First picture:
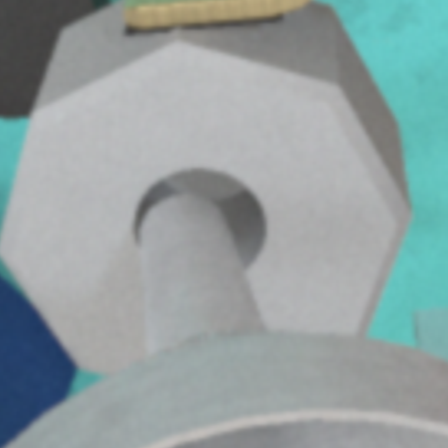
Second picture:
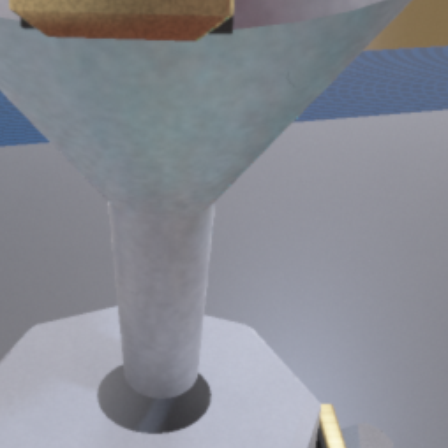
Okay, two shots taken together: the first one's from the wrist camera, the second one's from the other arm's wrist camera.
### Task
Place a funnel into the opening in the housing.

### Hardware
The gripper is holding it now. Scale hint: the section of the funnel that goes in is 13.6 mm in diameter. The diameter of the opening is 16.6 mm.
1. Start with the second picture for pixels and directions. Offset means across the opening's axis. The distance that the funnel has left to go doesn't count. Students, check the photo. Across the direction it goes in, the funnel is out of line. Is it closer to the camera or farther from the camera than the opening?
Farther

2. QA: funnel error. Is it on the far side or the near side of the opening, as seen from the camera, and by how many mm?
Far side, 1.8 mm

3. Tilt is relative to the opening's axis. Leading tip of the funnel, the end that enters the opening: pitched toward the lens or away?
Away

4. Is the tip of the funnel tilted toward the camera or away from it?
away
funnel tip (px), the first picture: x=183, y=233
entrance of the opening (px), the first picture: x=200, y=227
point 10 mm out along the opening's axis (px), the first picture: x=195, y=269
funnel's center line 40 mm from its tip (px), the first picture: x=225, y=431
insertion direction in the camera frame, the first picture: [0.00, -0.41, 0.91]
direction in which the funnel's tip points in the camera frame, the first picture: [-0.16, -0.40, 0.90]
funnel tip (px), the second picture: x=161, y=369
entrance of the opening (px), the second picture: x=154, y=393
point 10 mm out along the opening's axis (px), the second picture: x=154, y=337
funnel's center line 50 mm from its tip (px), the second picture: x=161, y=60
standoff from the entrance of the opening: 3.0 mm
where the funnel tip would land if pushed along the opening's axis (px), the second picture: x=160, y=385
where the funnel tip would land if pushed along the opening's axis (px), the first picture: x=185, y=221
